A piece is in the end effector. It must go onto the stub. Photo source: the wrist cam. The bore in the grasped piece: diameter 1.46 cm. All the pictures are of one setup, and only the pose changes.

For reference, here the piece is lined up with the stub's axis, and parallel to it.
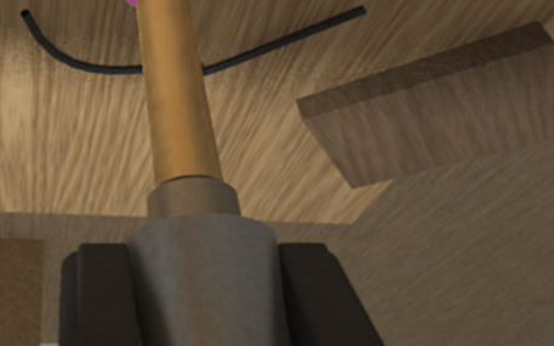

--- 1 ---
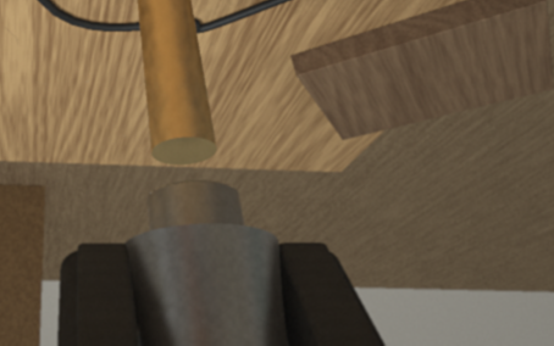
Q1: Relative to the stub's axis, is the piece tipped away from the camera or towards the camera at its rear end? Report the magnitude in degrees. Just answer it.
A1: Away, 1°
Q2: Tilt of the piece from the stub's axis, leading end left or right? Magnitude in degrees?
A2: 0°
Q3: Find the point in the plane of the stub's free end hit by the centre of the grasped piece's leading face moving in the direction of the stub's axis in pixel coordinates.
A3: (185, 146)
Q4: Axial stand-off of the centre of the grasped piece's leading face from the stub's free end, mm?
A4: 11 mm

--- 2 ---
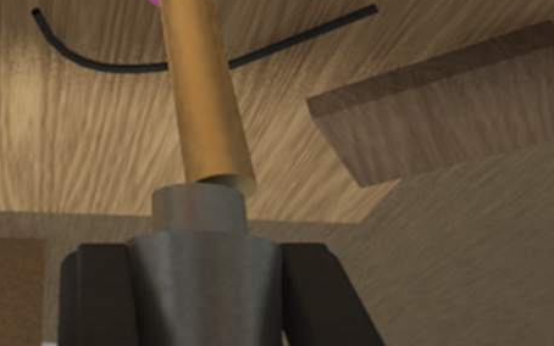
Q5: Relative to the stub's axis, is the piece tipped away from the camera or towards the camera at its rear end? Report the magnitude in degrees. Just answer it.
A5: Away, 9°
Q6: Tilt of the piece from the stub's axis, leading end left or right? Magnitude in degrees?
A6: Right, 5°
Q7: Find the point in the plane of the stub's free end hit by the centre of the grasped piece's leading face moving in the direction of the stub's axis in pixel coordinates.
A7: (195, 187)
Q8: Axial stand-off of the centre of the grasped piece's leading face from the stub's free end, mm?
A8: 2 mm

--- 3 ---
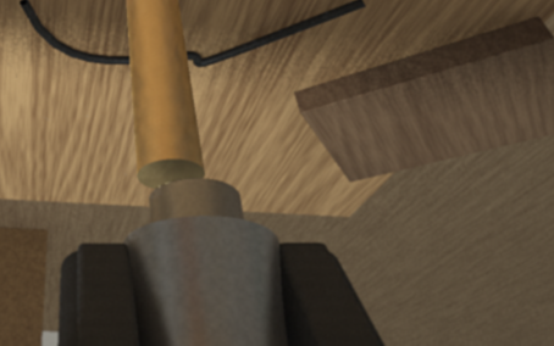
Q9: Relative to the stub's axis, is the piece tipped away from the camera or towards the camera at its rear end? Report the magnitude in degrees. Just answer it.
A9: Away, 1°
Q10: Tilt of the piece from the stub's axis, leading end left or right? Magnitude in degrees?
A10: Right, 1°
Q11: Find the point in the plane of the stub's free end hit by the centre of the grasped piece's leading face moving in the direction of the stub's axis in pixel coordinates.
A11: (190, 175)
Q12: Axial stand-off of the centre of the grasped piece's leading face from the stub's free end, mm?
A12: 5 mm

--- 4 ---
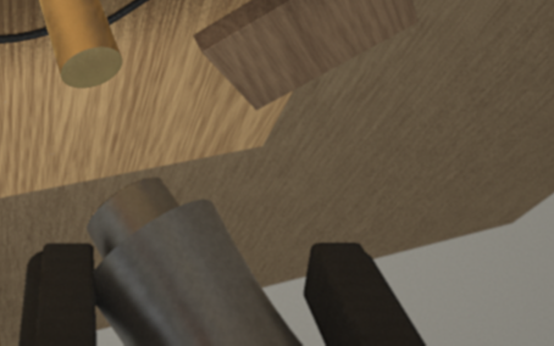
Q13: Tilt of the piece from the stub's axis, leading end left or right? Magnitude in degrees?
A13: Left, 14°
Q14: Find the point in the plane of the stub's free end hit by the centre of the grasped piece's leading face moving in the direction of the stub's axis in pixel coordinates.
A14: (91, 99)
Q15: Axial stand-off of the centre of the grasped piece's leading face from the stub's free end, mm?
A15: 26 mm

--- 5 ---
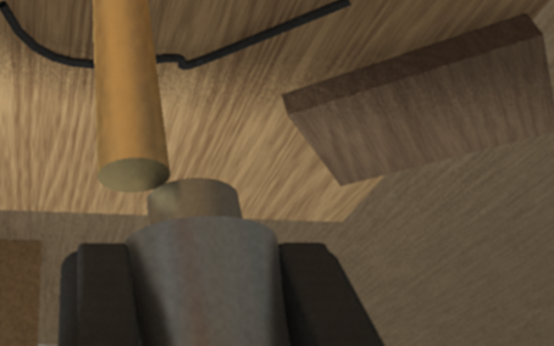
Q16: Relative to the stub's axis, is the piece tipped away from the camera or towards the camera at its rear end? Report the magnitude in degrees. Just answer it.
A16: Away, 2°
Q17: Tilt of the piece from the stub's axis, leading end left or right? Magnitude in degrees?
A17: 0°
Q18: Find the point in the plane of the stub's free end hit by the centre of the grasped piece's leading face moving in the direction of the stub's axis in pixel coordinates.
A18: (191, 195)
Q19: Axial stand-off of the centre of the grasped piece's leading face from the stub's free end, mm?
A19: 0 mm

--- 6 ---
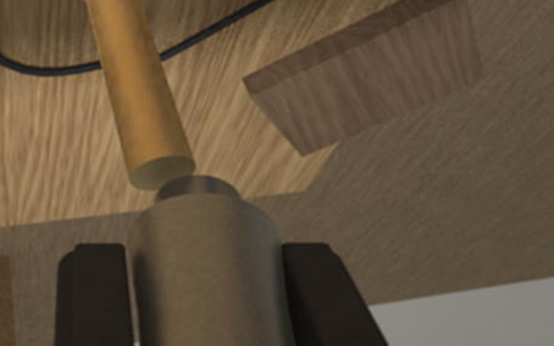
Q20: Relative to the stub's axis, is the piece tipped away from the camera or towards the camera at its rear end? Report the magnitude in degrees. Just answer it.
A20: Towards, 18°
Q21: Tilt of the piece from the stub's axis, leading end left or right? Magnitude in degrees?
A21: Right, 9°
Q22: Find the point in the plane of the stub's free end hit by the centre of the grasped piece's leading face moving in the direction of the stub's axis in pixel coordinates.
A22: (190, 183)
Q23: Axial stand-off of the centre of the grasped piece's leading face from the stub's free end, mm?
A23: 5 mm

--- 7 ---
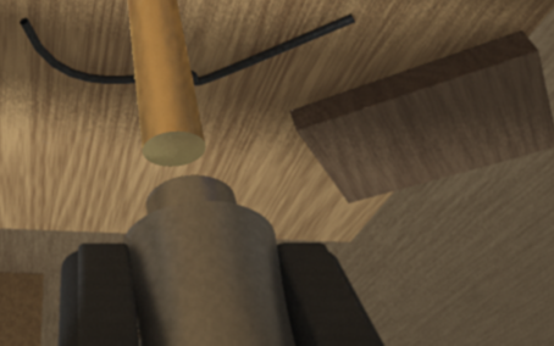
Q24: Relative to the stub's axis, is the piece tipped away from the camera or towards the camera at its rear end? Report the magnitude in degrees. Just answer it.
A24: Towards, 6°
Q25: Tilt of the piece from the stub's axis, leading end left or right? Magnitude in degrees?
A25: Left, 1°
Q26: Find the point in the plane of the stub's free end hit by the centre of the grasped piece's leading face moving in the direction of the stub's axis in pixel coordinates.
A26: (181, 149)
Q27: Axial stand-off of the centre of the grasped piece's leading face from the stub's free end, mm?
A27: 12 mm
